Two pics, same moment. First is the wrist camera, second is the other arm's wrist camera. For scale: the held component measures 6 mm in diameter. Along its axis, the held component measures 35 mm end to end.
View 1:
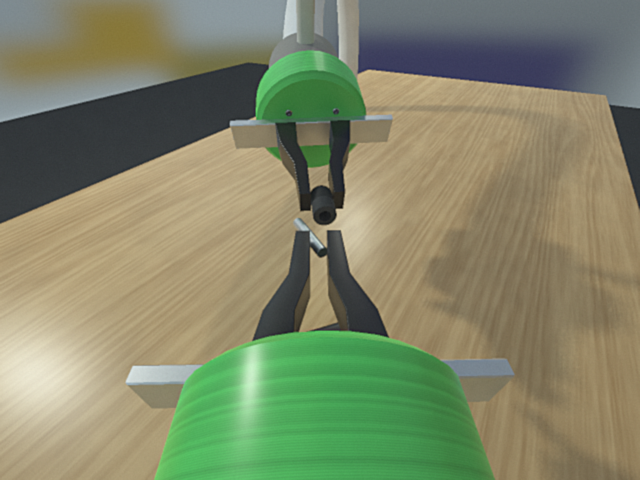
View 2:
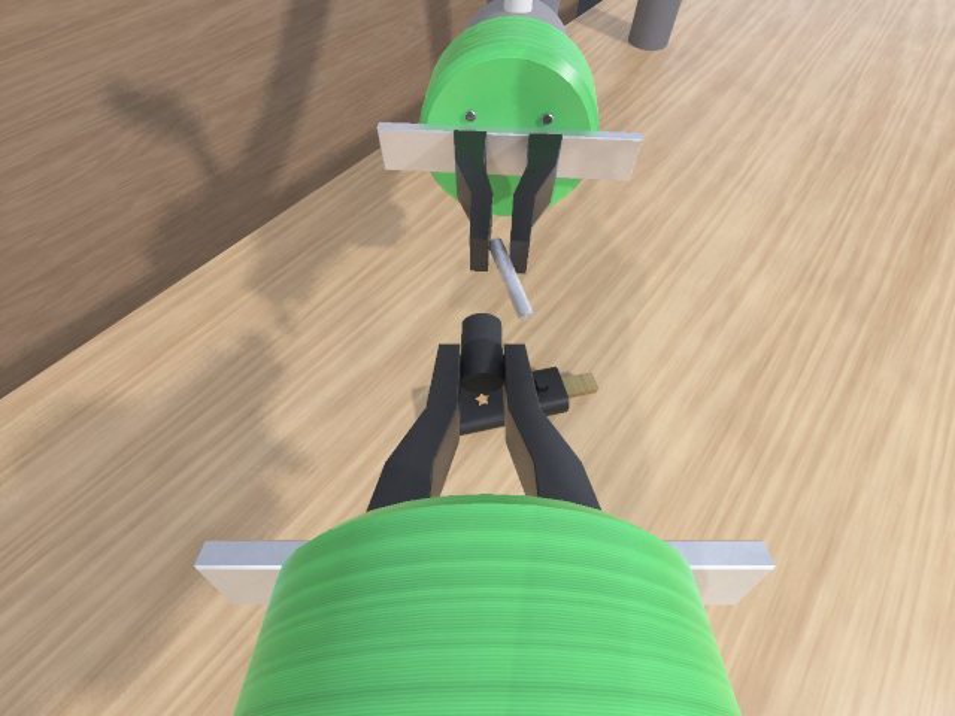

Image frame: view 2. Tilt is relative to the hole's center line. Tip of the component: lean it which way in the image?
Left
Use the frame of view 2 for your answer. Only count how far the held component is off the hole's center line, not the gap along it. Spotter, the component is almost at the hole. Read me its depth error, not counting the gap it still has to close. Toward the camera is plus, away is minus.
-1.6 mm
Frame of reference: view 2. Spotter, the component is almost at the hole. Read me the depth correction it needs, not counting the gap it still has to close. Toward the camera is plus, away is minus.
+1.6 mm
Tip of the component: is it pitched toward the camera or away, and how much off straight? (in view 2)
Away, 10°
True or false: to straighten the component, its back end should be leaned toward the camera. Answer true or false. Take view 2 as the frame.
false
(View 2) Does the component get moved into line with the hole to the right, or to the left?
left
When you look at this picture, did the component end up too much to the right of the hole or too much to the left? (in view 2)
right
